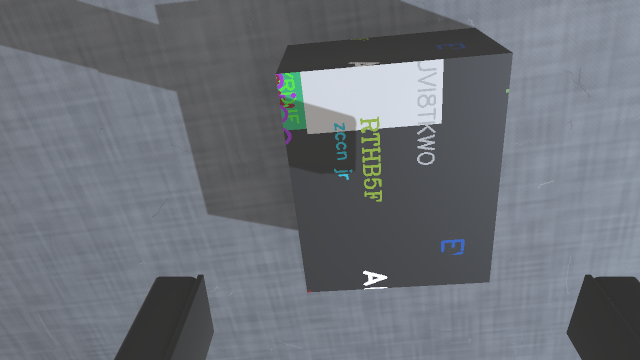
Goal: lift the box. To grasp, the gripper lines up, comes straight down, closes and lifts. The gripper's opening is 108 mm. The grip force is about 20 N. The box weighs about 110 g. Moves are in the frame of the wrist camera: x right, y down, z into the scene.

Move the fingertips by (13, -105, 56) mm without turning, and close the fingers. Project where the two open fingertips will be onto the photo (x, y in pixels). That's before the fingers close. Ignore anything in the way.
(272, 20) and (531, 15)

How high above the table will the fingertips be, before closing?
14 mm

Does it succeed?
No.
